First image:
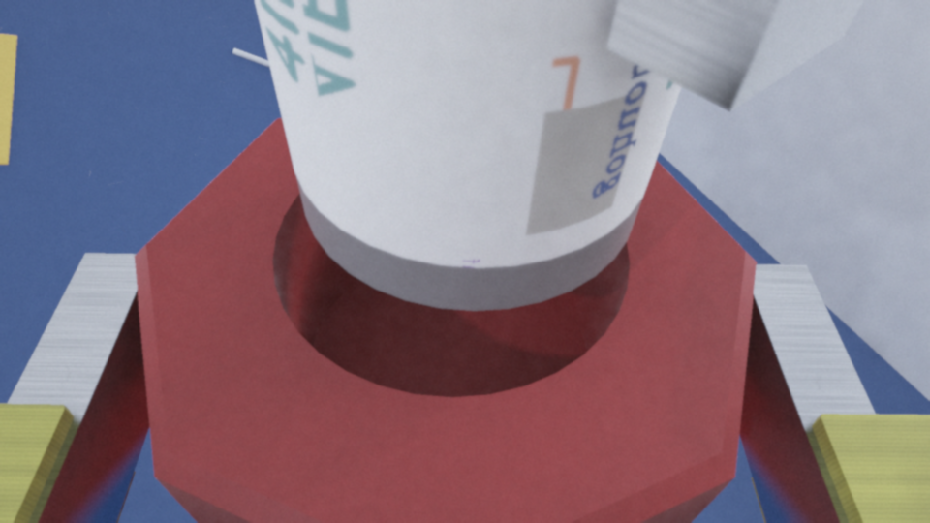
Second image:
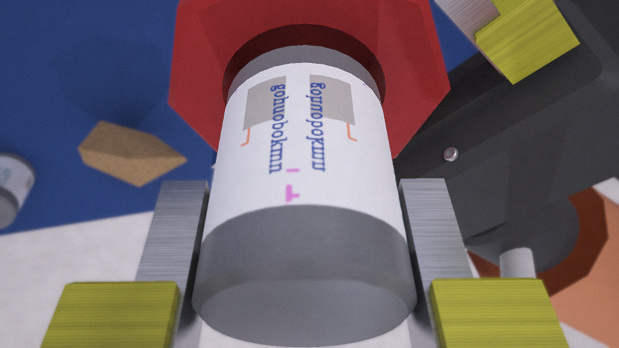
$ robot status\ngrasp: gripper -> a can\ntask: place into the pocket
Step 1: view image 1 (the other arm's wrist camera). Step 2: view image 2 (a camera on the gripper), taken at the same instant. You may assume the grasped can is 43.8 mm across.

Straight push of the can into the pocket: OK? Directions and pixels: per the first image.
Yes. It's lined up and straight, so guide it straight in.
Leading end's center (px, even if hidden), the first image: [469, 189]
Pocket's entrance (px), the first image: [452, 239]
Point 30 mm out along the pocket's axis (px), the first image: [456, 43]
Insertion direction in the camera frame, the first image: [-0.03, 0.66, 0.75]
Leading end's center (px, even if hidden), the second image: [303, 106]
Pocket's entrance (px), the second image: [304, 97]
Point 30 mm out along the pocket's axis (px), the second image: [304, 173]
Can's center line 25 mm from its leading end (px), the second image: [304, 173]
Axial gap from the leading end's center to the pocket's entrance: 7.6 mm
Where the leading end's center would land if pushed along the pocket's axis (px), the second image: [303, 90]
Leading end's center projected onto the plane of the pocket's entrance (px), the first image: [467, 228]
